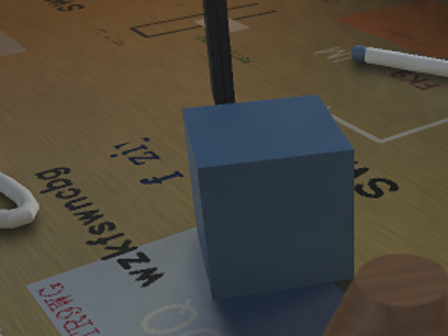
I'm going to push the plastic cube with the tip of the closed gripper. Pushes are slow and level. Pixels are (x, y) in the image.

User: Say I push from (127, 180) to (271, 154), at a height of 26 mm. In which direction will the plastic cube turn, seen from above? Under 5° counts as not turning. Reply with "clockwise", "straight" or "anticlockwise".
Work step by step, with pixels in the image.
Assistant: In the image, it goes mostly right.
The center of mass is at (267, 193). Projected to the push's height, it's at (266, 183).
The push's line passes above the center of mass.
Pushing right, above the center of mass, turns it clockwise.
Answer: clockwise
